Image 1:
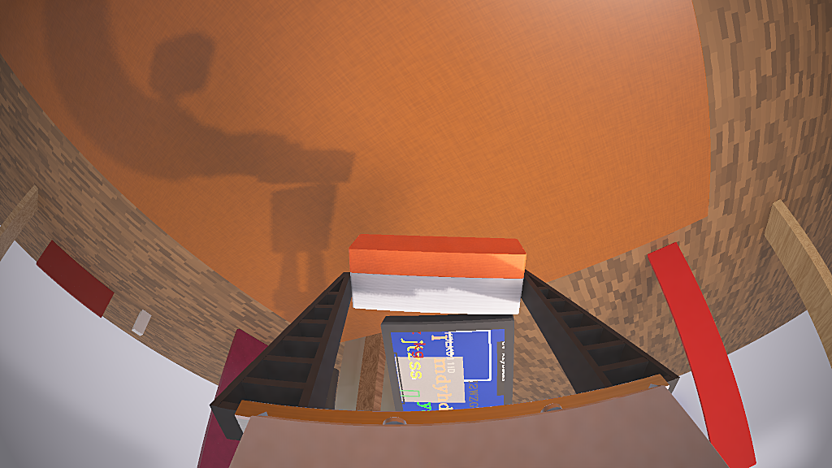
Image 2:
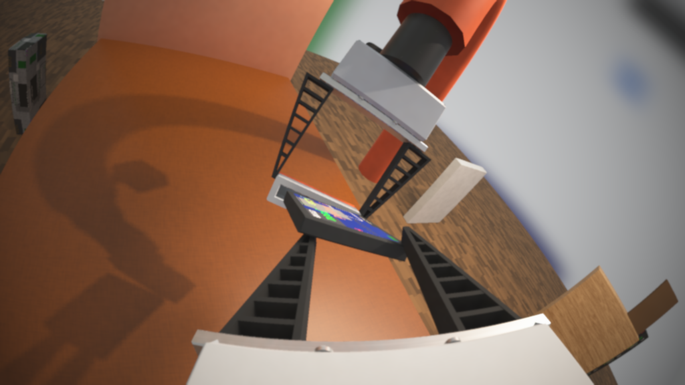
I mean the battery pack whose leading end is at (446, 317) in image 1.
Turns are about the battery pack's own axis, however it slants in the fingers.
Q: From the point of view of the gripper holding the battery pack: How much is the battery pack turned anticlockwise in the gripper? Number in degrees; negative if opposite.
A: -21

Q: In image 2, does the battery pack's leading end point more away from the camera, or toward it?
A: Away

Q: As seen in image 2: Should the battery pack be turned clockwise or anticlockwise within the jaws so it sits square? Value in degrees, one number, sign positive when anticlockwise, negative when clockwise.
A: 21

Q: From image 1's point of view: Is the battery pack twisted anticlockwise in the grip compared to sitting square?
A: Yes
